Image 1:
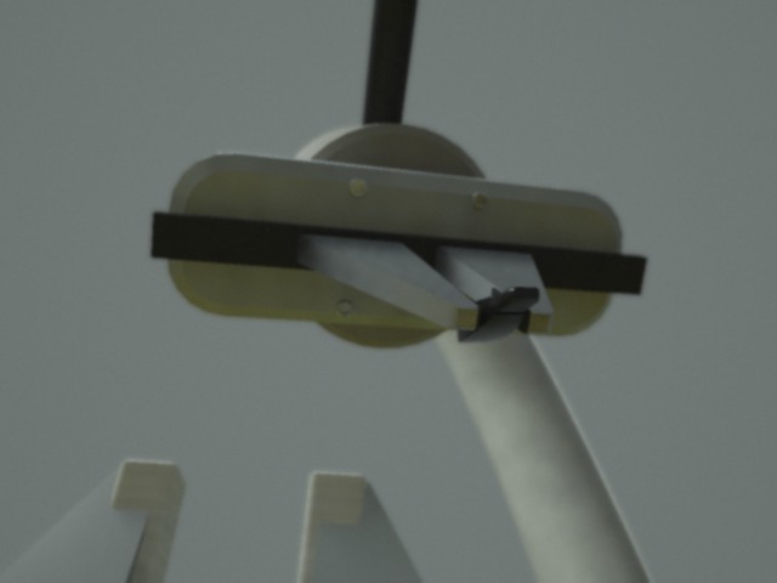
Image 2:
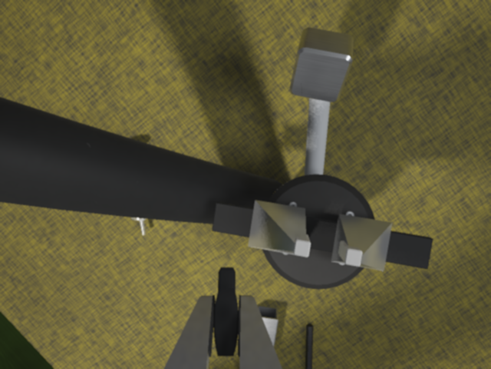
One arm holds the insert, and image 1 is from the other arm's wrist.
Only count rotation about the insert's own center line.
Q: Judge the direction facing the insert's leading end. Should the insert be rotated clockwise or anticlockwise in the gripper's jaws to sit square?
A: Clockwise
